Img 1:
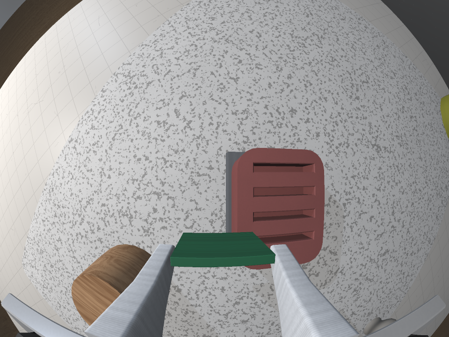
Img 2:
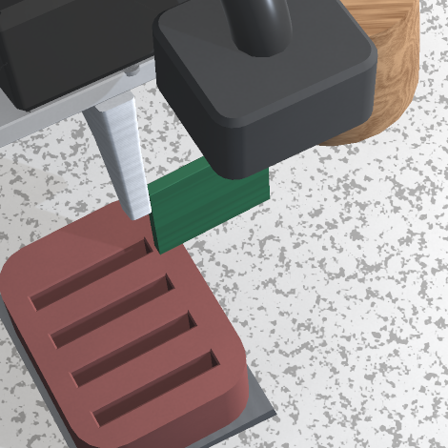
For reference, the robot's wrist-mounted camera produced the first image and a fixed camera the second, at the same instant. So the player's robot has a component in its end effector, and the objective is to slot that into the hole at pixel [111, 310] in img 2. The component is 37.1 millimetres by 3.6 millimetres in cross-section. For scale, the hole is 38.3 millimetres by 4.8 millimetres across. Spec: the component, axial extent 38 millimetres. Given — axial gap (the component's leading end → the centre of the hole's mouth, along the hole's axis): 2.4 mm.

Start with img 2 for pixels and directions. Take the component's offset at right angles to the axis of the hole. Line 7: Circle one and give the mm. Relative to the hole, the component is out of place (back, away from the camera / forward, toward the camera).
Back, away from the camera, 21.3 mm
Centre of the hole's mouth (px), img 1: (286, 215)
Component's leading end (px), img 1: (218, 235)
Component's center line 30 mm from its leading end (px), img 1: (222, 254)
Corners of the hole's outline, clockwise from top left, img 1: (254, 212), (314, 209), (314, 217), (254, 221)
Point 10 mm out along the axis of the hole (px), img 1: (293, 218)
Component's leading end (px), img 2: (212, 222)
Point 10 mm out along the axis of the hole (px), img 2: (107, 297)
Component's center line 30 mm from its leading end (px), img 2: (207, 175)
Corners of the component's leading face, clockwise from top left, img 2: (154, 245), (264, 189), (270, 199), (160, 255)
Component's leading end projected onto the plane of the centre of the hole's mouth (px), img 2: (212, 226)
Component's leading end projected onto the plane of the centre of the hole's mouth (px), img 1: (218, 234)
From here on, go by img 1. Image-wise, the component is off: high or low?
Low
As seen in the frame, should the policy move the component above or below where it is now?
Above
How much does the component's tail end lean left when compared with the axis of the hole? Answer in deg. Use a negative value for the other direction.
0
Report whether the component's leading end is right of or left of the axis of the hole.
Left
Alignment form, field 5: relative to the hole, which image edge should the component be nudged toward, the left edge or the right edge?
Right edge
